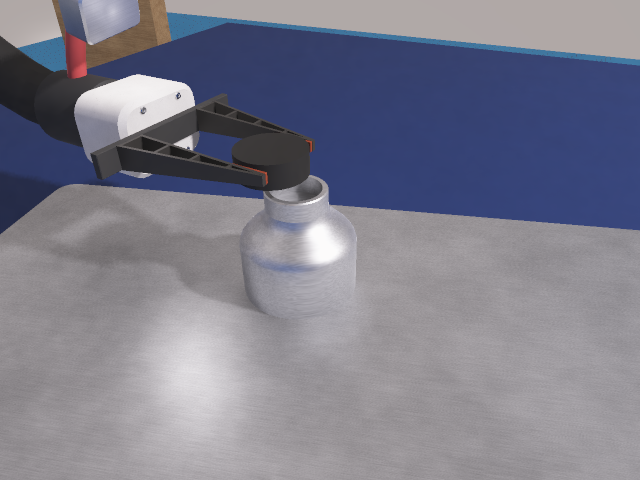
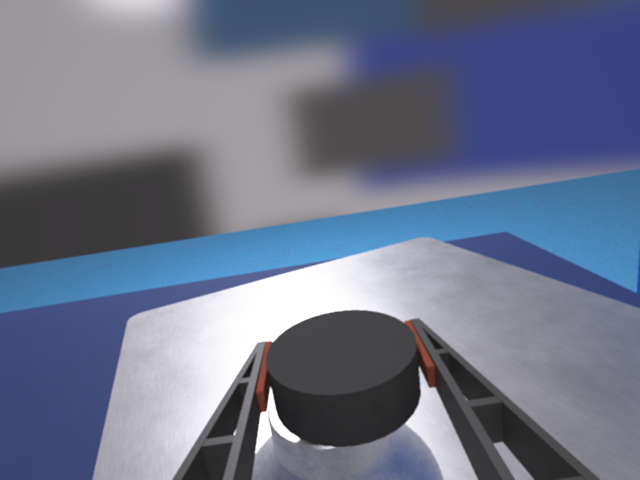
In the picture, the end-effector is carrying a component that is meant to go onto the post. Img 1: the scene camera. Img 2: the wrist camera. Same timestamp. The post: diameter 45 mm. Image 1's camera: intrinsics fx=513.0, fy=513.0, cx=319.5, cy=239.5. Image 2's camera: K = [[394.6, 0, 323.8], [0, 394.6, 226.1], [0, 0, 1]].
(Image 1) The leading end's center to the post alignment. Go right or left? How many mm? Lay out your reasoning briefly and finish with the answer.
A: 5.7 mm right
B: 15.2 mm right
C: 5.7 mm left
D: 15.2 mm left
Leading end at [272, 172], post at [295, 188]
Gap along the axis ≈ 12.6 mm
Pushed straight on, it lands at [273, 189]
Its miss has a component of 22.2 px left
Scale that way ≈ 1.46 px/mm
Offset = 22.2 / 1.46 = 15.2 mm
=> B

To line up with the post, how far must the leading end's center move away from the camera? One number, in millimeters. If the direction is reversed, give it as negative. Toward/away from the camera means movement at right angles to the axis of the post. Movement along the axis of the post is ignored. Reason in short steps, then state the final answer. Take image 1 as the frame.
Image 1: leading end at [272, 172], post at [295, 188]
Image 2: leading end at [346, 390], post at [325, 401]
Let g be the gap along the axis, d the offset away from image 1's camera, and s the offset to the right in image 1
s ≈ -15.1 mm
In image 1 it looks 10.8 mm out along the axis: 0.88 g + 0.48 d + 0.01 s = 10.8
In image 2 it looks 8.1 mm across the axis (right is positive): -0.85 d - 0.52 s = 8.1
Solving: g = 12.6 mm, d = -0.3 mm
=> 0.3
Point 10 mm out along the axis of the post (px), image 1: [295, 174]
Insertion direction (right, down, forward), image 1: [0.02, 0.83, 0.56]
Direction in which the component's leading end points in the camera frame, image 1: [0.02, 0.83, 0.56]
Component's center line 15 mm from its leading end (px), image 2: [341, 352]
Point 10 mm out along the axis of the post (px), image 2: [321, 378]
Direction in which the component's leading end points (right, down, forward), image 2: [0.14, 0.96, 0.25]
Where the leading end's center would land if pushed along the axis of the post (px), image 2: [351, 420]

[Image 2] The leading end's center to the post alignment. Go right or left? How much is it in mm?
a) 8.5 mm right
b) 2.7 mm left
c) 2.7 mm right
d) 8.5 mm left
d

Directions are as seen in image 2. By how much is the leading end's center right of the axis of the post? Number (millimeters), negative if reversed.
8.5
